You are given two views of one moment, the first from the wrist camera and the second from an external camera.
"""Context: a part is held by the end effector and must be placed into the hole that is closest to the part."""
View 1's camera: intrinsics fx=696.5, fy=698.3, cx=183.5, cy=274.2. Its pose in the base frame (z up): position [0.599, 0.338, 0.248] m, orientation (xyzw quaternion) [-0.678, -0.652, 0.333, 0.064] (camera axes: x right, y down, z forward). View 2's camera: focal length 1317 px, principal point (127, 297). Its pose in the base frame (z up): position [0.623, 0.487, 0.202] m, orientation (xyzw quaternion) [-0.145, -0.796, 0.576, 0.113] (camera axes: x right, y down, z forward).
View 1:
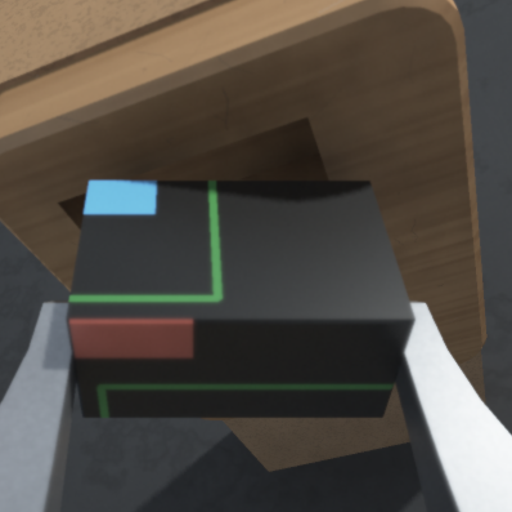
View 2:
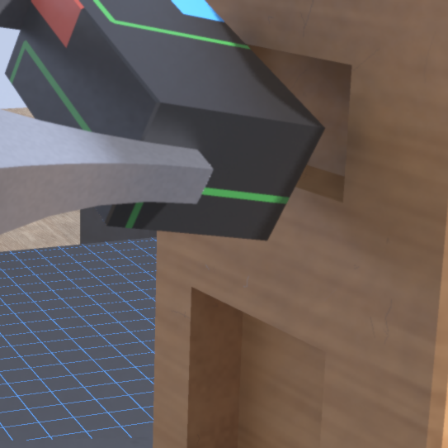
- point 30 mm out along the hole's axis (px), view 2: (97, 128)
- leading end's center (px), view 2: (232, 111)
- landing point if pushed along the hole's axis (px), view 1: (220, 188)
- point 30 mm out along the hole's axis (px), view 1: (218, 362)
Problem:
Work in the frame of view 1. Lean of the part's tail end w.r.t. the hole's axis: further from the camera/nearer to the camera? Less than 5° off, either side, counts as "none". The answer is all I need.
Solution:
nearer
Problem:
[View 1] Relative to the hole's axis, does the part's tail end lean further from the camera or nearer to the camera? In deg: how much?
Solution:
11° nearer
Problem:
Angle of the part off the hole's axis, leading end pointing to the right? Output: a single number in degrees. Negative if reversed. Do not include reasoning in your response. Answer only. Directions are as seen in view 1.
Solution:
3
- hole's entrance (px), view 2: (262, 112)
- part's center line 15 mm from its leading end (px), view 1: (231, 299)
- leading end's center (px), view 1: (226, 230)
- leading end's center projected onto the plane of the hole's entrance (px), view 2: (279, 107)
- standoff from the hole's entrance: 0.88 cm
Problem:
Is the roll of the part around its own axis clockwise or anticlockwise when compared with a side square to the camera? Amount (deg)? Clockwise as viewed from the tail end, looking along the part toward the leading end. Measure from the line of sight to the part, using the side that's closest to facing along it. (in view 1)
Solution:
5° clockwise
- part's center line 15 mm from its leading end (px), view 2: (150, 98)
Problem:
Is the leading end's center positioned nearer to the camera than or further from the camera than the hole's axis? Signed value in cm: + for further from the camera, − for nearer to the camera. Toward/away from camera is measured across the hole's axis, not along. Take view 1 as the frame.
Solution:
-0.25
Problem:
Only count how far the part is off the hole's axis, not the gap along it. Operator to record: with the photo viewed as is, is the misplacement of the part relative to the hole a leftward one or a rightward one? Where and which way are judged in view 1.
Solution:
Rightward
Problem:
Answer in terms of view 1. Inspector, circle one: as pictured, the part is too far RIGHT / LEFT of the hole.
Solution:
Right
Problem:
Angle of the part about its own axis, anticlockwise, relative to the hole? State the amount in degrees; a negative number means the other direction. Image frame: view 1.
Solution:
-22
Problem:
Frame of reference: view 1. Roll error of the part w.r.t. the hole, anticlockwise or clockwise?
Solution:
clockwise
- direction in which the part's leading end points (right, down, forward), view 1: [0.00, -0.69, 0.73]
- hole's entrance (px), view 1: (199, 201)
